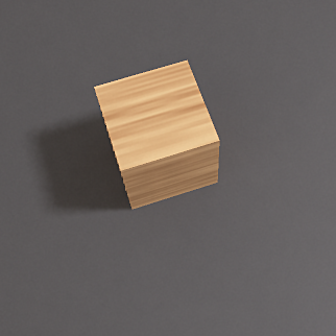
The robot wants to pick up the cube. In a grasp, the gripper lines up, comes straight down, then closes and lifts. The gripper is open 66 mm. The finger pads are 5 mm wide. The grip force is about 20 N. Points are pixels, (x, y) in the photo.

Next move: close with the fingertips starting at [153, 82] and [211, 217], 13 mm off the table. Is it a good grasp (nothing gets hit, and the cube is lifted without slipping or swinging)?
Yes
